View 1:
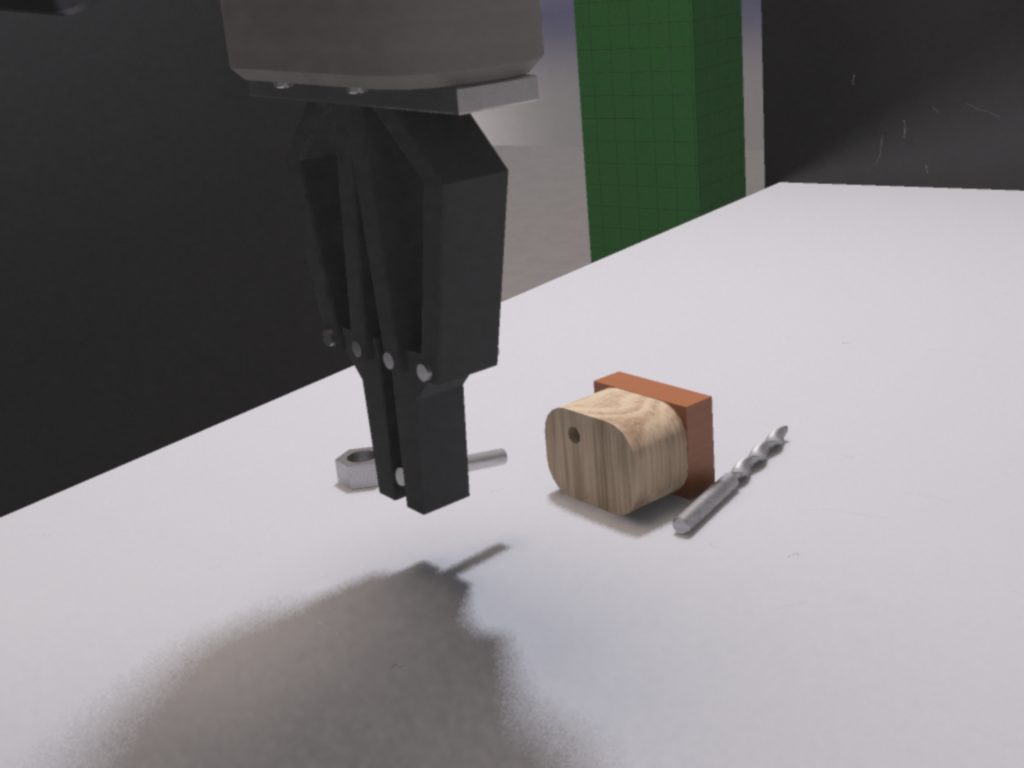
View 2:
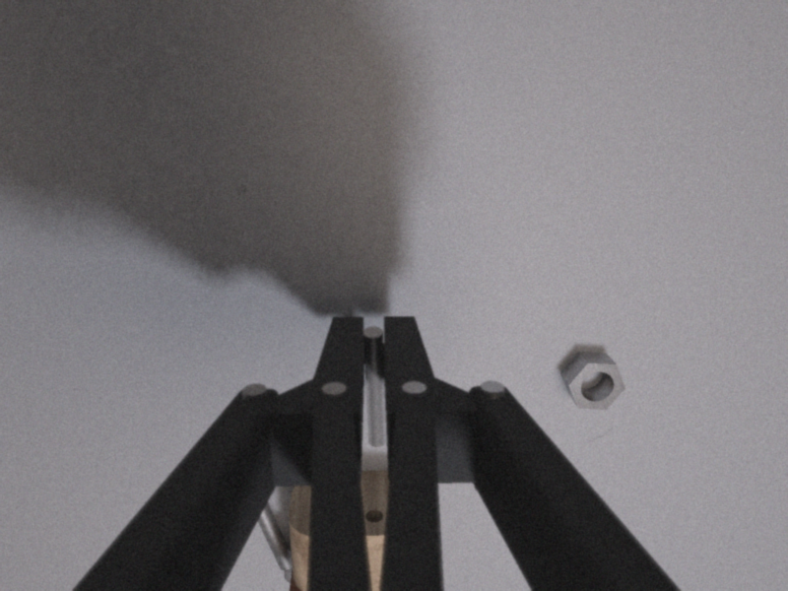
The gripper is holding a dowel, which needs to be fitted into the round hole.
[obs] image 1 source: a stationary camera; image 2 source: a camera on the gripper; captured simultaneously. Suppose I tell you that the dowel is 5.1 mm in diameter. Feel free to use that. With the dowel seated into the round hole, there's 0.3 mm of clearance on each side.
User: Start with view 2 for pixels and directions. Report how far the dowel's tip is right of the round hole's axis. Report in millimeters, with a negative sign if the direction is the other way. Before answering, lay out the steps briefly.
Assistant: Tip at x=377, y=440, round hole at x=374, y=516
Gap along the axis ≈ 28.1 mm
Pushed straight in, it lands at x=377, y=520
Its miss has a component of 3.3 px right
Scale that way ≈ 3.3 px/mm
Offset = 3.3 / 3.3 = 1.0 mm
Final answer: 1.0
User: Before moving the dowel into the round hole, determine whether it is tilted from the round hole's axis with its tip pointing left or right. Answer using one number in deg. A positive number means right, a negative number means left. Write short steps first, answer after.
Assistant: Tip at x=377, y=440
30 mm back along its center line: x=373, y=354
If it were straight, that would be at x=376, y=344
The difference has a component of 2.9 px left
At about 3.8 px/mm, that's 2.9 / 3.8 = 0.8 mm
Its back end leans asin(0.8 / 30) = 2° that way, so its tip points right
Final answer: 2
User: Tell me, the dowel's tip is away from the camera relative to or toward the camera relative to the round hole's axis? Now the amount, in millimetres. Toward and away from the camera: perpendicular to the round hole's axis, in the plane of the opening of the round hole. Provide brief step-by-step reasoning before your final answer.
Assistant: View 2: tip at x=377, y=440, round hole at x=374, y=516
View 1: tip at x=501, y=456, round hole at x=574, y=435
Let g be the gap along the axis, d the offset away from view 2's camera, and s the offset to the right in view 2
s ≈ 1.0 mm
In view 2 it looks 20.0 mm out along the axis: 0.76 g + 0.65 d = 20.0
In view 1 it looks -2.1 mm across the axis (down is positive): 0.87 d - 0.49 s = -2.1
Solving: g = 27.9 mm, d = -1.9 mm
Final answer: 1.9 mm toward
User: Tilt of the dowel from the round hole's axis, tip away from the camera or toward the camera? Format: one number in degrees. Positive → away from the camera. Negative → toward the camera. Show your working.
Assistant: Tip at x=377, y=440
30 mm back along its center line: x=373, y=354
If it were straight, that would be at x=376, y=344
The difference has a component of 8.4 px toward the camera
At about 1.63 px/mm, that's 8.4 / 1.63 = 5.2 mm
Its back end leans asin(5.2 / 30) = 10° that way, so its tip points away from the camera
Final answer: 10
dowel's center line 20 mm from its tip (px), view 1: x=449, y=467
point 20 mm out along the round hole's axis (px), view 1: x=525, y=454
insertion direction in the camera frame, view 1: [0.76, -0.27, 0.58]
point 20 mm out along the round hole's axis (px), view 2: x=373, y=460
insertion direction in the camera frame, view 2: [-0.01, 0.94, 0.34]
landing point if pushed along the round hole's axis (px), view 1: x=571, y=428
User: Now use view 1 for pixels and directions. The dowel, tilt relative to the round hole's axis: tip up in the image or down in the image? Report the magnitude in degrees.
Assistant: 8° down
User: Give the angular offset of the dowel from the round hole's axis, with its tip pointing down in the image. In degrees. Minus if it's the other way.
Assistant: 8
